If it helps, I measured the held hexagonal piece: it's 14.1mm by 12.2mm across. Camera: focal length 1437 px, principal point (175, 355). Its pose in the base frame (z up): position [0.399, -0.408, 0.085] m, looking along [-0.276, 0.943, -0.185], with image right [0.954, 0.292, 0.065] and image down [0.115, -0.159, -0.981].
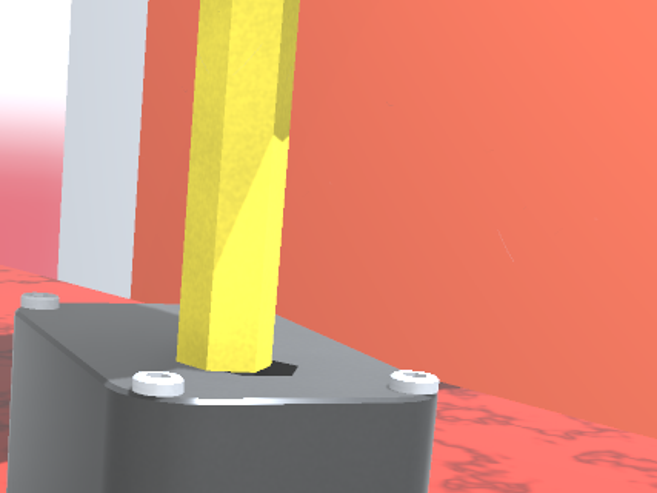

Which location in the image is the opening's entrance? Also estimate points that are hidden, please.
(250, 366)
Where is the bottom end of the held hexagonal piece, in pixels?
(223, 363)
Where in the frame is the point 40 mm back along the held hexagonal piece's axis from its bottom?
(244, 86)
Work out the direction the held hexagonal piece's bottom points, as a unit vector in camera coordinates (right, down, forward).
[-0.07, 0.98, 0.19]
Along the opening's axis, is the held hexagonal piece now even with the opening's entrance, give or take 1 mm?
yes
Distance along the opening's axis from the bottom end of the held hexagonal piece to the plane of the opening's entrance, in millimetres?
0.2 mm
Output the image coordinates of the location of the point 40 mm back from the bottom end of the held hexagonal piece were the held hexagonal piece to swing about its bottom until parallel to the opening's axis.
(244, 86)
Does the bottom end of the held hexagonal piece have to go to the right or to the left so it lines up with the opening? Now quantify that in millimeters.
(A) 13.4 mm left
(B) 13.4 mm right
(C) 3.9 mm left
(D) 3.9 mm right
D
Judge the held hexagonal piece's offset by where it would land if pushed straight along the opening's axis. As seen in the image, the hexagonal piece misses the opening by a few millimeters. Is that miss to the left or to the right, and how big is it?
To the left, 3.9 mm
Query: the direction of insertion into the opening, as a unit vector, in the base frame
[0.00, 0.00, -1.00]
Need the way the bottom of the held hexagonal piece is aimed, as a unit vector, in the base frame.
[0.00, 0.00, -1.00]
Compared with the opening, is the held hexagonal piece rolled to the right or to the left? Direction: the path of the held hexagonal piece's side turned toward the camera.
left
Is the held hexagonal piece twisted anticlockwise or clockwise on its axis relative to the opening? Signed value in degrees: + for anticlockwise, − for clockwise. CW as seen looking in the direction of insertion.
-11.2
